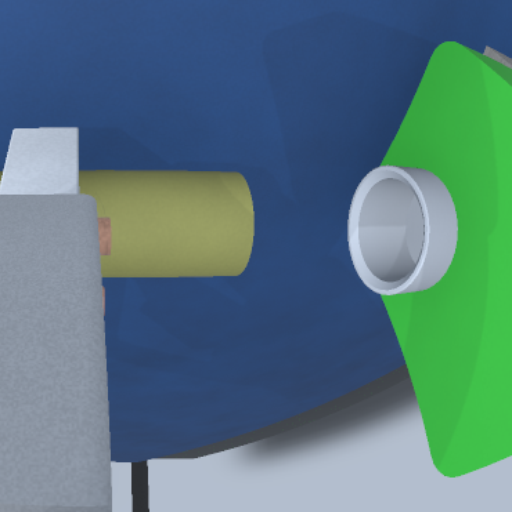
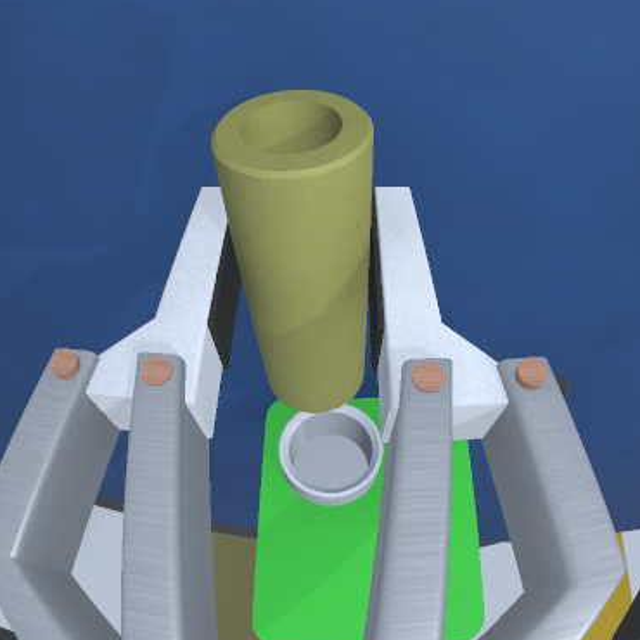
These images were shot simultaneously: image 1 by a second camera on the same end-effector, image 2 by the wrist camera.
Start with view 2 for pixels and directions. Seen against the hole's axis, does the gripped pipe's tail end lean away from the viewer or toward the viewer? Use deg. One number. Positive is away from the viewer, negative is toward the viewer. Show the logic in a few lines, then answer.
Tip at (315, 369)
50 mm back along its center line: (301, 228)
If it were straight, that would be at (309, 233)
The difference has a component of 5.4 px away from the viewer
At about 3.97 px/mm, that's 5.4 / 3.97 = 1.4 mm
Its tail end leans asin(1.4 / 50) = 2° that way, so its tip points toward the viewer
So: 2
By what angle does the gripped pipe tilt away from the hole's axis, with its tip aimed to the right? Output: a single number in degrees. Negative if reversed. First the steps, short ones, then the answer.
Tip at (315, 369)
50 mm back along its center line: (301, 228)
If it were straight, that would be at (309, 233)
The difference has a component of 8.1 px to the left
At about 5.59 px/mm, that's 8.1 / 5.59 = 1.4 mm
Its tail end leans asin(1.4 / 50) = 2° that way, so its tip points to the right
So: 2
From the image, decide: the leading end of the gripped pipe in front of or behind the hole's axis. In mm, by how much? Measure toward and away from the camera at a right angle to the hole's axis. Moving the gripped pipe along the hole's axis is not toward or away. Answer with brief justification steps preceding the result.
View 2: tip at (315, 369), hole at (330, 447)
View 1: tip at (234, 223), hole at (383, 230)
Let g be the gap along the axis, d the offset away from view 2's camera, and s the offset to the right in view 2
s ≈ -3.7 mm
In view 2 it looks 20.1 mm out along the axis: 0.33 g + 0.94 d + 0.03 s = 20.1
In view 1 it looks 35.9 mm out along the axis: 0.72 g + 0.47 d - 0.51 s = 35.9
Solving: g = 43.1 mm, d = 6.4 mm
So: 6.4 mm behind
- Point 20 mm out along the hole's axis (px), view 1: (327, 231)
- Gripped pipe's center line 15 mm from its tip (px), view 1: (174, 223)
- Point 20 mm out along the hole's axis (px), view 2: (330, 424)
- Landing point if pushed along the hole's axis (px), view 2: (318, 430)
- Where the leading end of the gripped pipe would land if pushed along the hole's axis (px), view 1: (367, 223)
